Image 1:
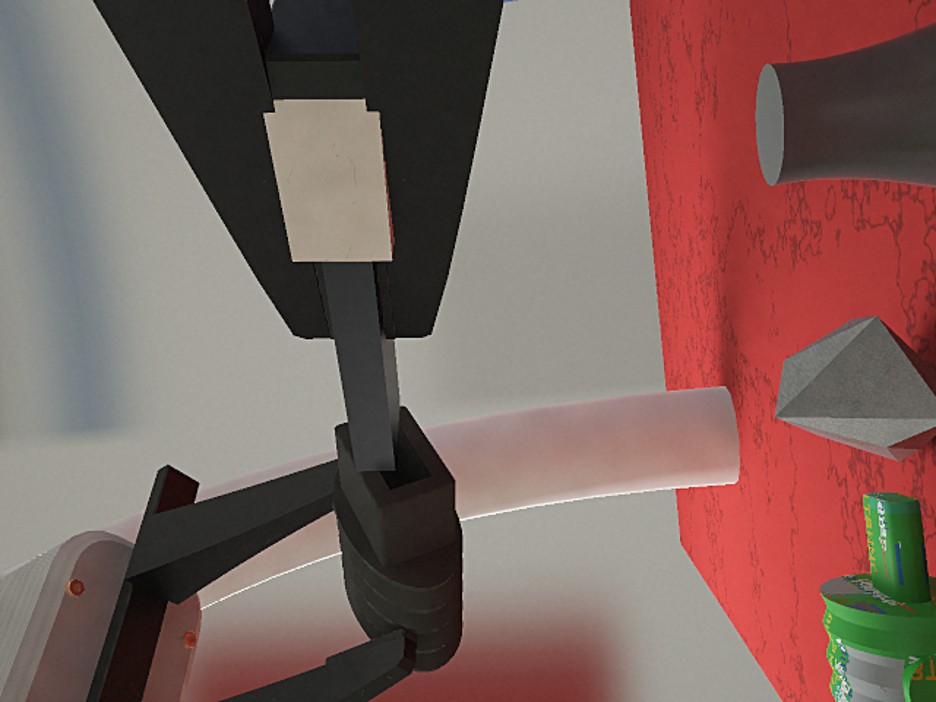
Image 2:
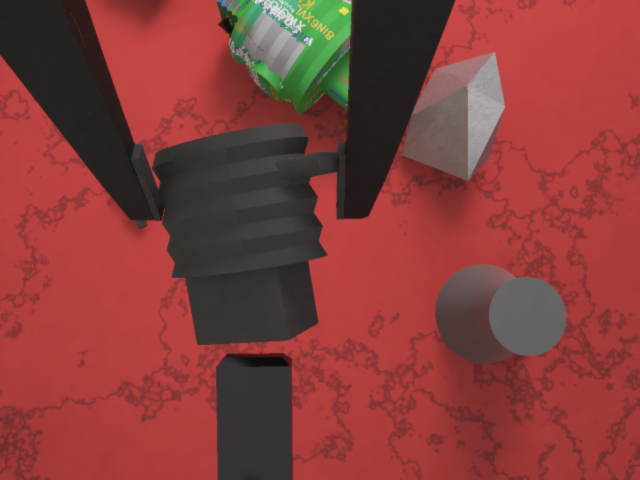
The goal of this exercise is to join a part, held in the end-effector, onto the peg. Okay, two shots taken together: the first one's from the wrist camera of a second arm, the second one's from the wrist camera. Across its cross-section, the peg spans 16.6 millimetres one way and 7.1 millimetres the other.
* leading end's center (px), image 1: [392, 452]
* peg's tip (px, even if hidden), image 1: [379, 440]
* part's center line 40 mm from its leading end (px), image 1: [401, 586]
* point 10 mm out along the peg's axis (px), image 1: [383, 473]
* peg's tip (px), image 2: [254, 355]
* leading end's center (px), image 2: [258, 334]
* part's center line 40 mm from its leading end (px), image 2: [228, 163]
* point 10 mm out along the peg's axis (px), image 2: [254, 311]
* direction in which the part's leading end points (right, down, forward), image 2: [0.16, 0.99, 0.06]
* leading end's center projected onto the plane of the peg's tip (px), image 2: [258, 353]
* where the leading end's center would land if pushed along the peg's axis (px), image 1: [391, 438]
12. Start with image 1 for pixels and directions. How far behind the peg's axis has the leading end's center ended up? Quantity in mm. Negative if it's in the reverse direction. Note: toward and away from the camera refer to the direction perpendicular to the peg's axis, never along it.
0
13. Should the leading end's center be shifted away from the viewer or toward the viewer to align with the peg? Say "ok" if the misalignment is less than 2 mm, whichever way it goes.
ok
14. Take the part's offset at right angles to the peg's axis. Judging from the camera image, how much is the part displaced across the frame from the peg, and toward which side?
2 mm toward the right
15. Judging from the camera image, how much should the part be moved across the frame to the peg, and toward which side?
2 mm toward the left
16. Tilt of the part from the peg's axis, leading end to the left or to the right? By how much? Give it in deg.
right, 2°
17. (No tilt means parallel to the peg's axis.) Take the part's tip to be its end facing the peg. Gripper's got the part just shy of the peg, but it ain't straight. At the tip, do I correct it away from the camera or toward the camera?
Toward
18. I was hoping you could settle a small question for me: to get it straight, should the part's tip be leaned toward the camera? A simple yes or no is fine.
Yes
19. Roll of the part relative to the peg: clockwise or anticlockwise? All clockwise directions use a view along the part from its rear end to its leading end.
clockwise
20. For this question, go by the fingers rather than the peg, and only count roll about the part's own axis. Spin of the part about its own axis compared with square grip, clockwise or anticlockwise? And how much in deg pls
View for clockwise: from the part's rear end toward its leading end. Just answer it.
clockwise, 26°
